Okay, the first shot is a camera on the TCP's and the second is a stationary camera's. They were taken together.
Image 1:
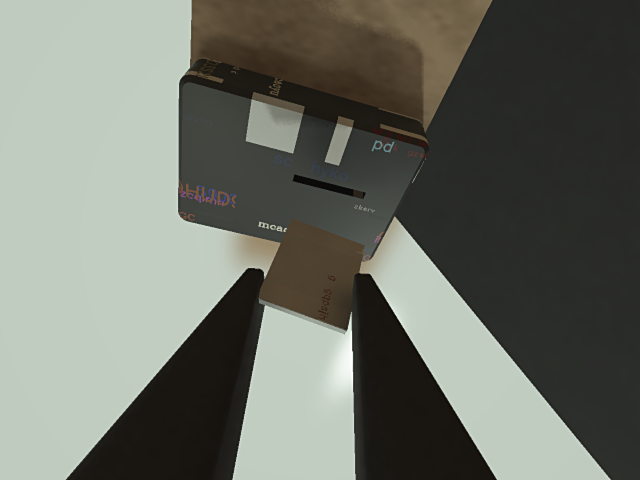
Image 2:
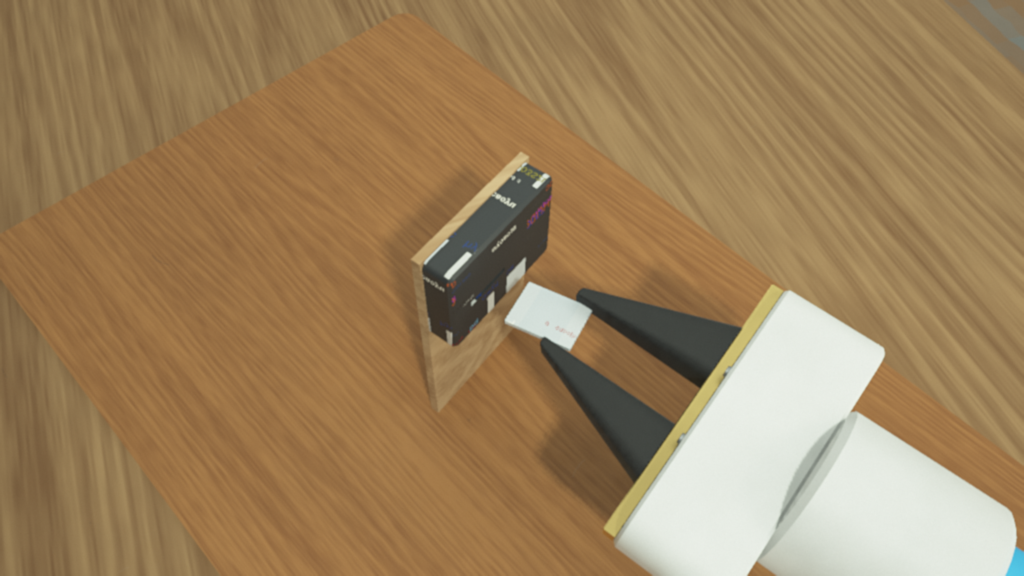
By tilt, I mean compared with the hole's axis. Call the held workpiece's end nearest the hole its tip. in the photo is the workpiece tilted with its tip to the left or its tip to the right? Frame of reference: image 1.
right

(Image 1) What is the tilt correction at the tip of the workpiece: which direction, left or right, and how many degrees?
Left, 9°

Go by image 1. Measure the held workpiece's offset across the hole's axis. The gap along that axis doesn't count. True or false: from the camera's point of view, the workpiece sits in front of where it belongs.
False

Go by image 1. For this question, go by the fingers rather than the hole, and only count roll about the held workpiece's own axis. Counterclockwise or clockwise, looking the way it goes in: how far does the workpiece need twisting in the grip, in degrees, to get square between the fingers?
counterclockwise, 15 degrees

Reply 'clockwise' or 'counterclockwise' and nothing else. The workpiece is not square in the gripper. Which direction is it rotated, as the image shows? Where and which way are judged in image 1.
clockwise
